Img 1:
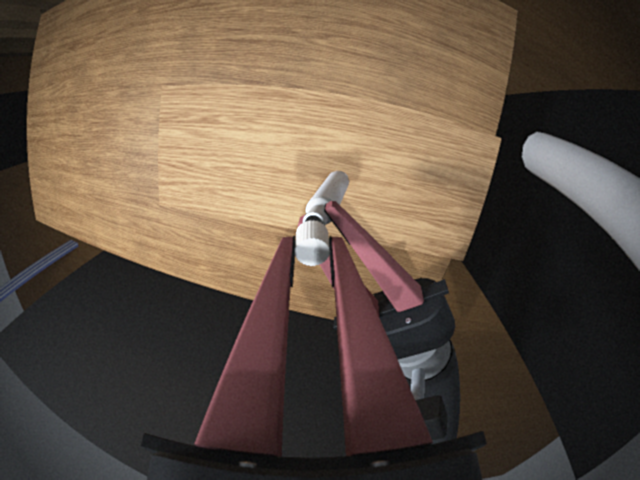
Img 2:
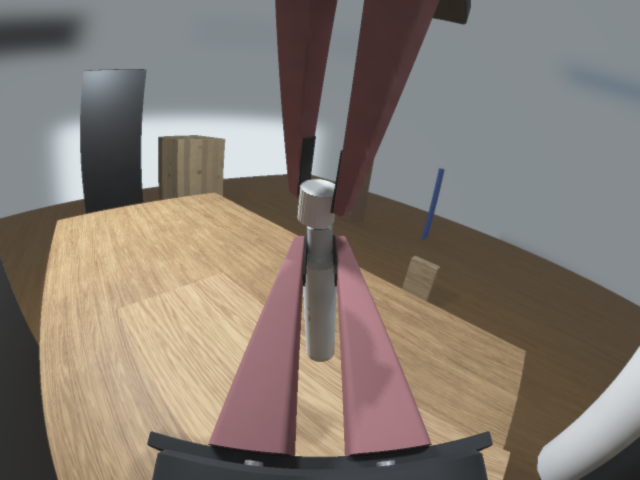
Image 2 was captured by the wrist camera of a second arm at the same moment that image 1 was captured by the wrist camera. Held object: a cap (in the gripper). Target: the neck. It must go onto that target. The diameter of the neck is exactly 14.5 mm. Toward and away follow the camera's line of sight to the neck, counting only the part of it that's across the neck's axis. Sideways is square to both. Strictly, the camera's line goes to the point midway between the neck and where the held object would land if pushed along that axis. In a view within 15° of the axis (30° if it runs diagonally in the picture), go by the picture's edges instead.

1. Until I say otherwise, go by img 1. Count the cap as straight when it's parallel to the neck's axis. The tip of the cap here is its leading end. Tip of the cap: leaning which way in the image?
Left
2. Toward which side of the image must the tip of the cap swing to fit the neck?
Right
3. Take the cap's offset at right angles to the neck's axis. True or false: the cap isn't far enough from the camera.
False
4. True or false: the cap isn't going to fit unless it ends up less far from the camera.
True
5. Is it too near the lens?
No
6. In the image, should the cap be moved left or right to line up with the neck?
Left
